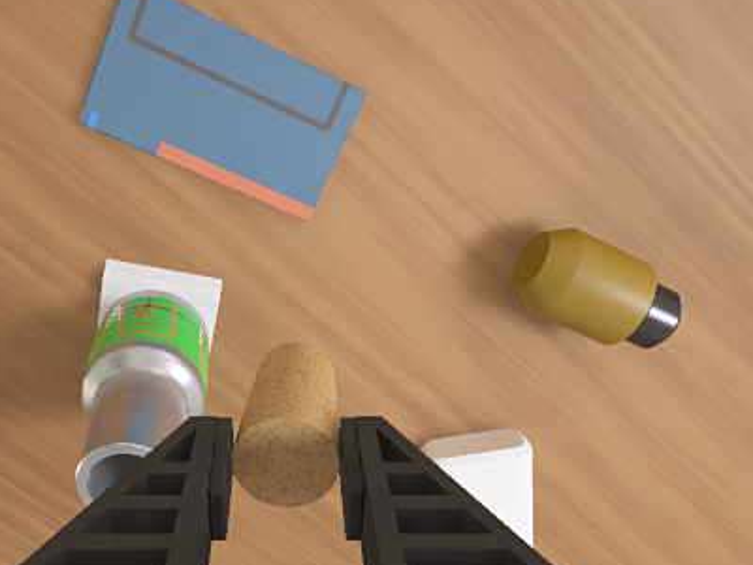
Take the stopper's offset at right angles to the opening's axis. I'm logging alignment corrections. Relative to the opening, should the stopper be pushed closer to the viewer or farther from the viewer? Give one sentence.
It should be pushed farther from the viewer.

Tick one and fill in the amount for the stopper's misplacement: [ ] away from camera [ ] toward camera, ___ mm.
Toward camera, 36.4 mm

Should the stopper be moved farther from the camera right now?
Yes

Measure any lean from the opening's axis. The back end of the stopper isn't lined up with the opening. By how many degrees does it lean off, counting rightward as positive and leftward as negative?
-7°

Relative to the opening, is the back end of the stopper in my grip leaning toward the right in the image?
No

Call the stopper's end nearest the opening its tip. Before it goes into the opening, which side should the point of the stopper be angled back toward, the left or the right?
It should be angled back toward the left.

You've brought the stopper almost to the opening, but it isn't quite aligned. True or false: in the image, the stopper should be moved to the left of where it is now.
True
